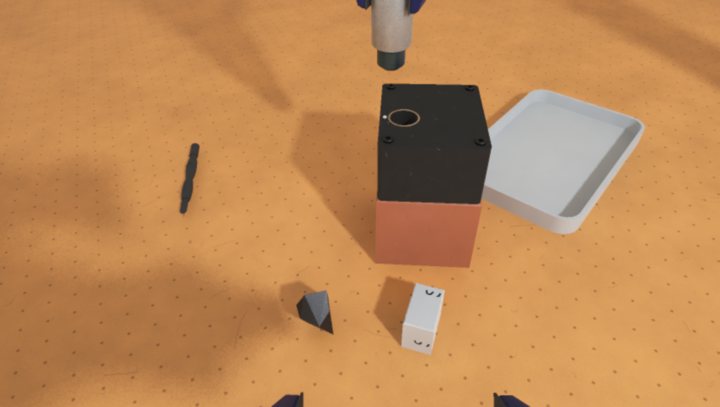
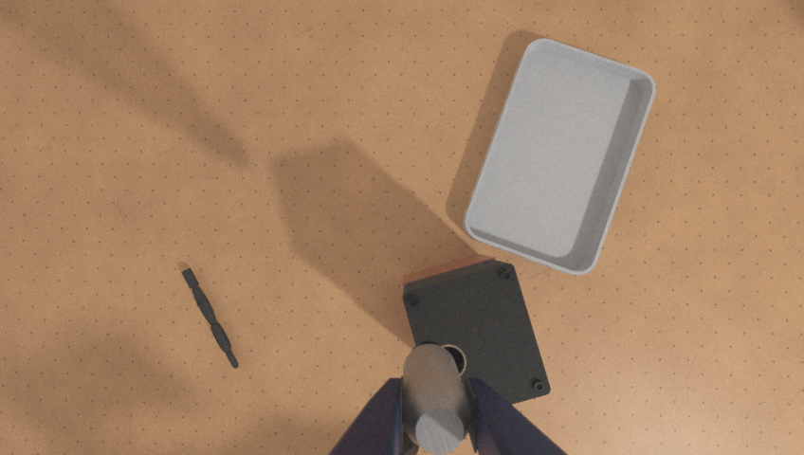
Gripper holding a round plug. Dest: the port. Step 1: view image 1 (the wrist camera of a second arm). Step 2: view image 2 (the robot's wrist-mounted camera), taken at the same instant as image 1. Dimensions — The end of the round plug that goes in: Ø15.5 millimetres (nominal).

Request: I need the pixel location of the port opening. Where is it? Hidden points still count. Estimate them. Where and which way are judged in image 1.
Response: (403, 117)
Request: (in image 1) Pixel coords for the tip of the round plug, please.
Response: (390, 65)
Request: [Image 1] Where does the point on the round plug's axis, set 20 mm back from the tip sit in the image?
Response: (391, 31)
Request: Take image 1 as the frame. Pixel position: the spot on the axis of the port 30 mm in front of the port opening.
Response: (406, 68)
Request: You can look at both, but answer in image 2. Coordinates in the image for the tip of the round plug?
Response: (427, 356)
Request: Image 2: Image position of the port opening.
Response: (448, 362)
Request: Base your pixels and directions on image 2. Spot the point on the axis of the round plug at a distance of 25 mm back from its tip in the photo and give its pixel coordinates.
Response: (431, 383)
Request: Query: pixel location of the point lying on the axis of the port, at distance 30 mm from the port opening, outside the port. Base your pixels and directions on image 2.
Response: (456, 386)
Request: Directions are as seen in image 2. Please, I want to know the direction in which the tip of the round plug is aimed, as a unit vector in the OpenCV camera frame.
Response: [0.01, -0.04, 1.00]
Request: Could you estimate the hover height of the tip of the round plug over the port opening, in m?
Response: 0.0247
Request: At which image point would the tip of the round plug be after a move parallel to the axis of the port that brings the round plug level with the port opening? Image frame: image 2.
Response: (425, 340)
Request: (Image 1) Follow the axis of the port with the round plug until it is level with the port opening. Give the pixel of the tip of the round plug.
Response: (389, 104)
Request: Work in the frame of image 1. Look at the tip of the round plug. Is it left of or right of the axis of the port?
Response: Left
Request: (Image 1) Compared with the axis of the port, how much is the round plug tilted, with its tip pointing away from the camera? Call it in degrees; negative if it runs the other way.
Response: 5
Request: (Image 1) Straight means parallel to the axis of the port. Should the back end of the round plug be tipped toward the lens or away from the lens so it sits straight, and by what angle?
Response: Away from the lens, 5°
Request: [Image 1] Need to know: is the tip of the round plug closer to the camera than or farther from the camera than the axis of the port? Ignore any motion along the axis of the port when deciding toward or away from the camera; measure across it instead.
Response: Farther
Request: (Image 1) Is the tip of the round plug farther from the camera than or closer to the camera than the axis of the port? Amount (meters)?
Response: 0.0137 m farther
